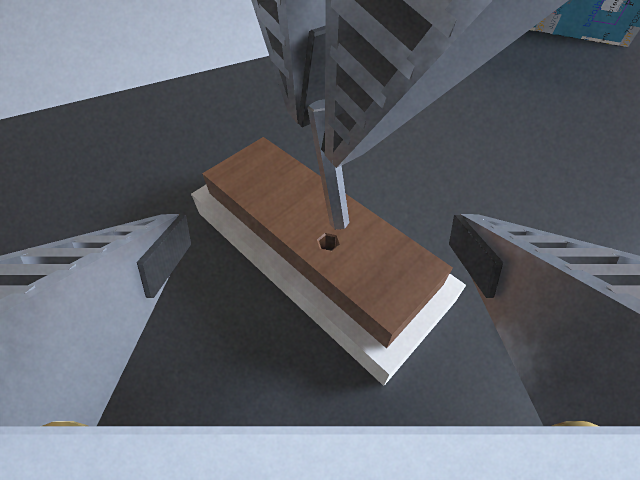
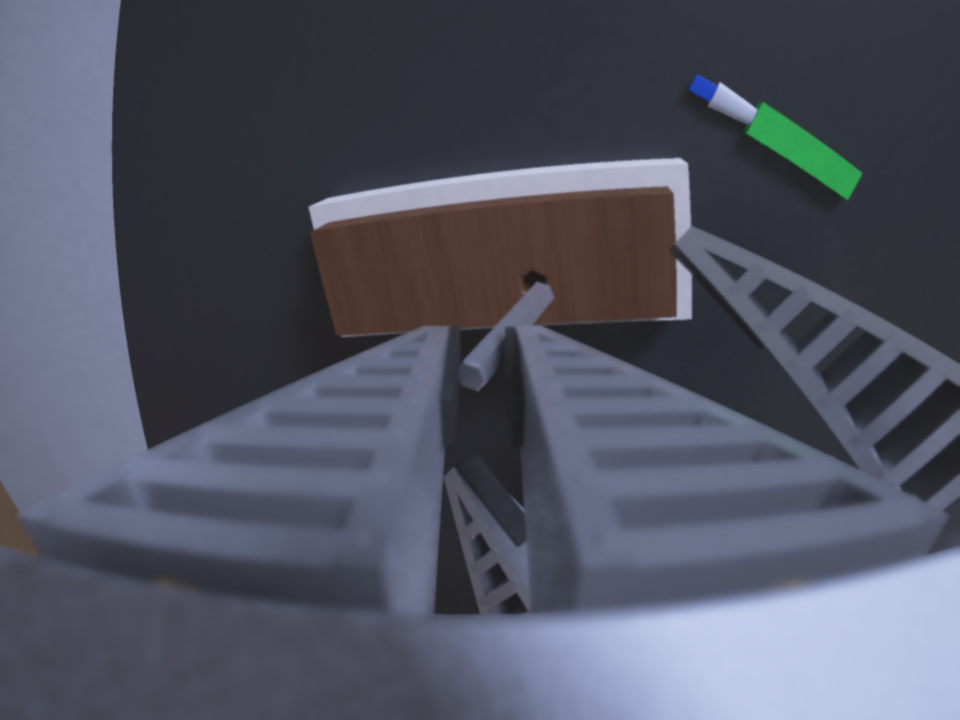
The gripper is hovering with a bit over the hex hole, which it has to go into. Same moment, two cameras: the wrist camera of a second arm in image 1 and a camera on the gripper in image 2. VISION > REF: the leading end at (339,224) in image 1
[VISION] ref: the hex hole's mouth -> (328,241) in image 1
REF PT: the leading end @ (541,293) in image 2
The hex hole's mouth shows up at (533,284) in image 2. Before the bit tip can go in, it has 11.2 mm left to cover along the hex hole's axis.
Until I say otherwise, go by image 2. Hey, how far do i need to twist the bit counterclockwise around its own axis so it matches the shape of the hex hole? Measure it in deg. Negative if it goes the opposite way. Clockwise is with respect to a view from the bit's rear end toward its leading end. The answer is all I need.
-15
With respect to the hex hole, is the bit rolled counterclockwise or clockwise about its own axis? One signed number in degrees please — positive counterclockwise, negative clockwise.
15
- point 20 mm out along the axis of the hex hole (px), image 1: (328,201)
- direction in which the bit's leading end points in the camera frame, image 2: [0.40, -0.47, 0.79]
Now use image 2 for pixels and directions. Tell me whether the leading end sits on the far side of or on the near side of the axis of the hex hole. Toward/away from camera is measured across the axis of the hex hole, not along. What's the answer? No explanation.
near side
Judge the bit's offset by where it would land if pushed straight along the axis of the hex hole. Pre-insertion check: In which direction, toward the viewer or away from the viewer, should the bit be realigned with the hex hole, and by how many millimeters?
Away from the viewer, 2.7 mm
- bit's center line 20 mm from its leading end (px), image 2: (510,329)
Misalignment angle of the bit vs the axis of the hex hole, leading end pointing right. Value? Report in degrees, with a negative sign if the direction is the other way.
11
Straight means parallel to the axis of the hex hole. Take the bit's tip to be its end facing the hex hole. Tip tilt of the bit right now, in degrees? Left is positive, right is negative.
-11°
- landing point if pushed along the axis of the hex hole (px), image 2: (546,278)
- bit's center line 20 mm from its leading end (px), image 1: (330,170)
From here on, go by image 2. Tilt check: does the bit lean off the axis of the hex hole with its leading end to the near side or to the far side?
near side
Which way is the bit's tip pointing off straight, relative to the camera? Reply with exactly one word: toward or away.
toward
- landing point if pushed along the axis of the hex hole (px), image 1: (338,245)
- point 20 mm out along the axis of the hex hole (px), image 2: (522,315)
